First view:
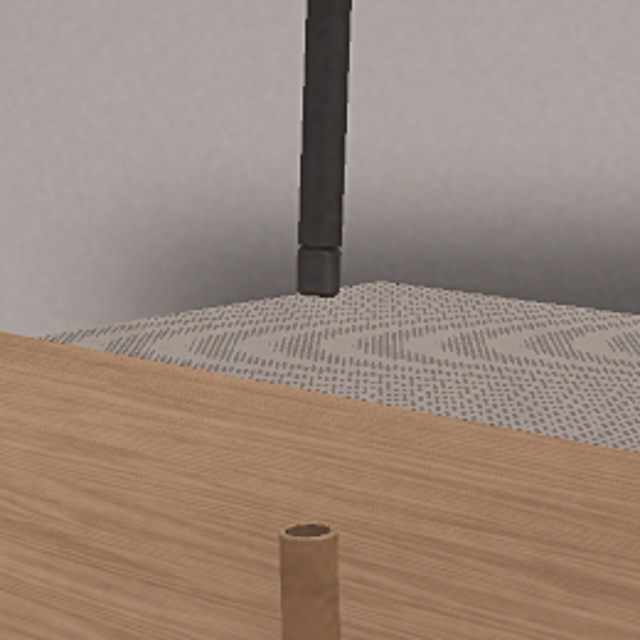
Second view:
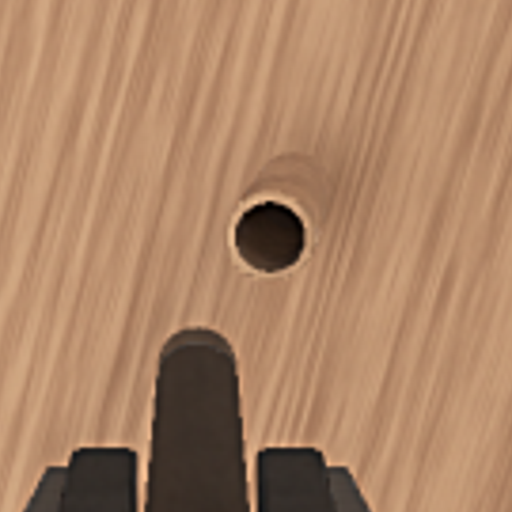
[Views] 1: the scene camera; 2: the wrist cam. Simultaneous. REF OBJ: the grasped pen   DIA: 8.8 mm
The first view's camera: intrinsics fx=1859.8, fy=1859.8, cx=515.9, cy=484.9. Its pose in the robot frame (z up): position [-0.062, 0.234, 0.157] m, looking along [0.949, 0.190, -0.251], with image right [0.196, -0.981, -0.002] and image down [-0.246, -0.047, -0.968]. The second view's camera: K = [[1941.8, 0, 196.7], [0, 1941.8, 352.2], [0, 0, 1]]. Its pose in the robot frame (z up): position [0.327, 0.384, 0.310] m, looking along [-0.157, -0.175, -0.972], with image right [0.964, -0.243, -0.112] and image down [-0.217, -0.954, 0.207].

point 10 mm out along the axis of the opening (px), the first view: (306, 485)
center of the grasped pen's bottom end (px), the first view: (317, 296)
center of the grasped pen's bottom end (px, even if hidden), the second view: (197, 363)
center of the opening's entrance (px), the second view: (270, 237)
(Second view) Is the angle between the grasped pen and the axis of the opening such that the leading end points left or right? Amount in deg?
6 deg left
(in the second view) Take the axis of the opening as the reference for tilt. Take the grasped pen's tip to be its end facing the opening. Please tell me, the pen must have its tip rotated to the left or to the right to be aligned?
To the right.
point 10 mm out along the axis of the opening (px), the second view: (264, 248)
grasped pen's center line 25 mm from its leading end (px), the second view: (197, 420)
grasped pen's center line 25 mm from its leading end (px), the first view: (322, 169)
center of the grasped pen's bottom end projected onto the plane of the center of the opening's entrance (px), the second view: (238, 284)
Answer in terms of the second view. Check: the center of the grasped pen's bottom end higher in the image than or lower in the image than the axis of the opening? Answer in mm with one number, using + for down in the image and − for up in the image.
6.7
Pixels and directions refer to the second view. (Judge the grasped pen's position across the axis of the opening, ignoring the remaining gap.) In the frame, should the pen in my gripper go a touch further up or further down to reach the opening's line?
up
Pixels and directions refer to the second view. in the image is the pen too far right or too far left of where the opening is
too far left
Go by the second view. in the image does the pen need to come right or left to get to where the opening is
right
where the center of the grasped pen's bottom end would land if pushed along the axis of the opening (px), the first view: (324, 539)
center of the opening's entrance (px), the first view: (308, 531)
